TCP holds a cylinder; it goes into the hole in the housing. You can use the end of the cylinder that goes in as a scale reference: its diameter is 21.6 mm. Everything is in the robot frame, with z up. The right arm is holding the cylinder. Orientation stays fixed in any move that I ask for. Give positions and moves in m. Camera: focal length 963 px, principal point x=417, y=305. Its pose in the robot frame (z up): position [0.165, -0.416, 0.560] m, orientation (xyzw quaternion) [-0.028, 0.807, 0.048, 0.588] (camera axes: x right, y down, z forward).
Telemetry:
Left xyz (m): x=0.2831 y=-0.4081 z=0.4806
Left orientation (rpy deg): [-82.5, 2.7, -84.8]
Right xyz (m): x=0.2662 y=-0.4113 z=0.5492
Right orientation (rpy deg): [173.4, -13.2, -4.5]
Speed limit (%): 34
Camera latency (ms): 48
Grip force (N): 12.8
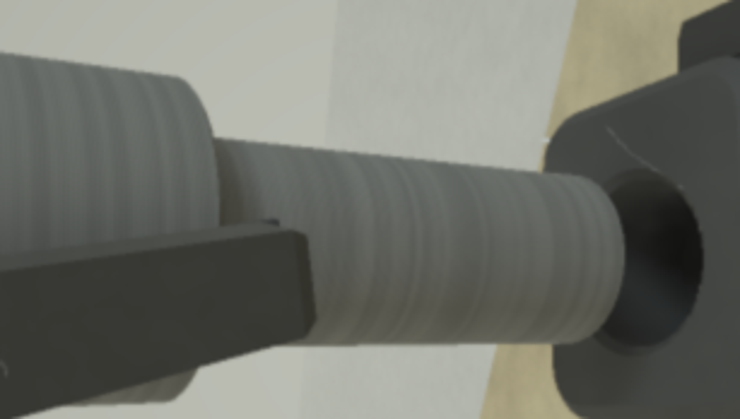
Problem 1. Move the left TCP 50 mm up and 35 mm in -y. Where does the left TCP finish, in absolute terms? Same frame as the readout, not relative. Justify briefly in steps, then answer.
Now at x=0.2831 y=-0.4081 z=0.4806
Move by x=0.0000 y=-0.0350 z=0.0500
x: 0.2831 + 0.0000 = 0.2831
y: -0.4081 - 0.0350 = -0.4431
z: 0.4806 + 0.0500 = 0.5306
Final answer: x=0.2831 y=-0.4431 z=0.5306
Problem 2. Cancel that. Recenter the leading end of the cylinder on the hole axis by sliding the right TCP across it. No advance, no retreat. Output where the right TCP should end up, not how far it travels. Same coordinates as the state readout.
x=0.2662 y=-0.4113 z=0.5492
